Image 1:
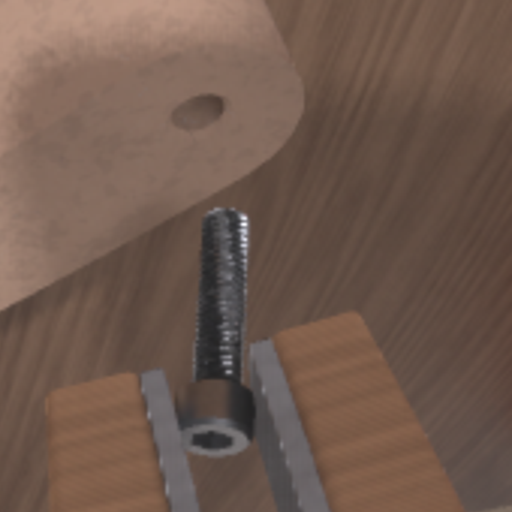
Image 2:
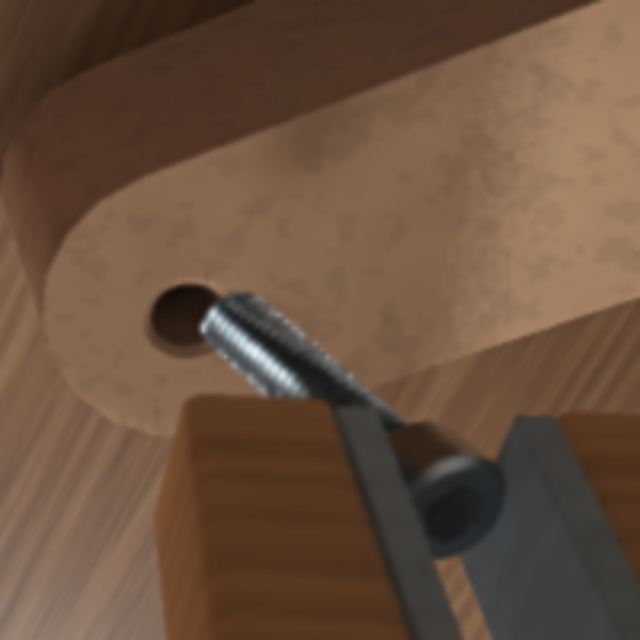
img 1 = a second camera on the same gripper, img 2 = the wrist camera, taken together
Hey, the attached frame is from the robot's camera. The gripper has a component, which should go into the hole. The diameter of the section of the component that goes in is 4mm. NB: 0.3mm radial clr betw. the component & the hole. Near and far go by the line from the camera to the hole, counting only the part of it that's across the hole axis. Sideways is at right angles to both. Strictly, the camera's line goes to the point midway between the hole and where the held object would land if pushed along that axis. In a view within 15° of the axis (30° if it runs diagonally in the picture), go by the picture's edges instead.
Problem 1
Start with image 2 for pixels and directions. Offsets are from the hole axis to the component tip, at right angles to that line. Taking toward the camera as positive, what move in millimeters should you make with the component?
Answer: -3.3 mm
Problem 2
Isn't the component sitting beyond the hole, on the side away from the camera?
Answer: No
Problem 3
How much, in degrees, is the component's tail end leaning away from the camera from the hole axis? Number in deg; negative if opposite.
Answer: 11
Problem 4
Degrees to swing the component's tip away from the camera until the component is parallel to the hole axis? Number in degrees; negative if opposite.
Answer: 11
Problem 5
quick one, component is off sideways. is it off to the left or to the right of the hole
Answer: to the right
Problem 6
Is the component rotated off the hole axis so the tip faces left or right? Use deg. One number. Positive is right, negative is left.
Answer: -13
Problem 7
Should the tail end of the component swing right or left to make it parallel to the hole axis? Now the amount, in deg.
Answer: 13 degrees left
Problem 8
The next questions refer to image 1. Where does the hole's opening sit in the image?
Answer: (200, 117)
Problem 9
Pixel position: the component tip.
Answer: (225, 220)
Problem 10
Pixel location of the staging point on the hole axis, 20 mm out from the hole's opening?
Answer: (268, 328)
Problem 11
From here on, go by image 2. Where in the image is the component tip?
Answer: (231, 318)
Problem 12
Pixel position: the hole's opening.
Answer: (189, 319)
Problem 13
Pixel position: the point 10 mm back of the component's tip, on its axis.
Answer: (334, 409)
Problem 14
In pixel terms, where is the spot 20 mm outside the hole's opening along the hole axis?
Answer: (280, 493)
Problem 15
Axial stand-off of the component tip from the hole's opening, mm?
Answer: 7.6 mm
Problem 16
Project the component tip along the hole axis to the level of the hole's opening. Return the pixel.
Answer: (200, 263)
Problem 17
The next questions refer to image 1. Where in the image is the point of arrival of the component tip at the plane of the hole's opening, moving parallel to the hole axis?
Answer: (201, 147)
